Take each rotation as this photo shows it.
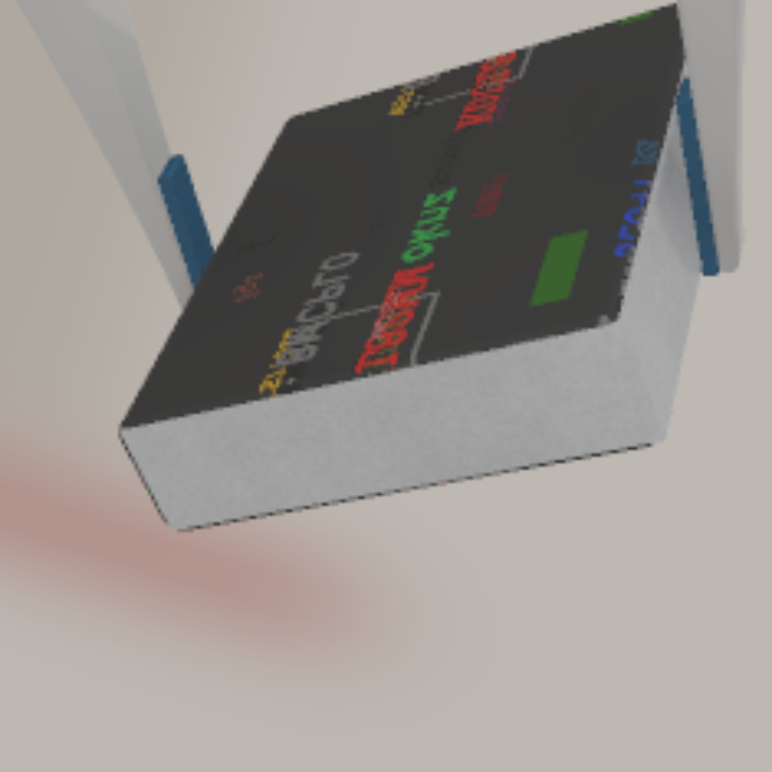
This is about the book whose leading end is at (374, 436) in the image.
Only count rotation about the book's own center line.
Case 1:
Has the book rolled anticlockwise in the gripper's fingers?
yes
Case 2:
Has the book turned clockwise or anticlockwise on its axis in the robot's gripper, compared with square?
anticlockwise
